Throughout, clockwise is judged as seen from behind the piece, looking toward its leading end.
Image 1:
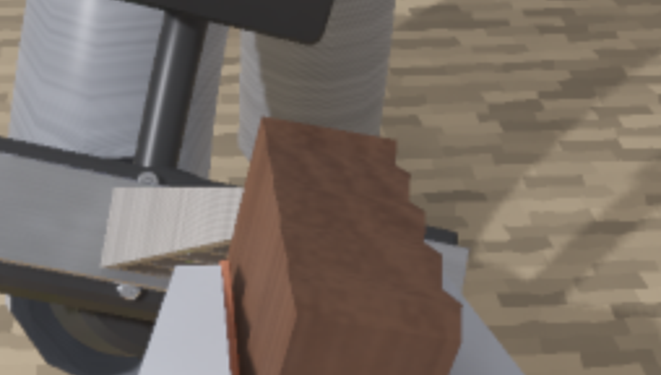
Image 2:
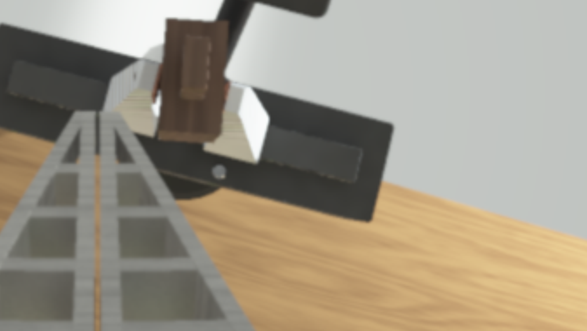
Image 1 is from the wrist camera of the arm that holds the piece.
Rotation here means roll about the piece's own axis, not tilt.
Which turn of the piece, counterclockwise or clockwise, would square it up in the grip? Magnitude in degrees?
counterclockwise, 11 deg
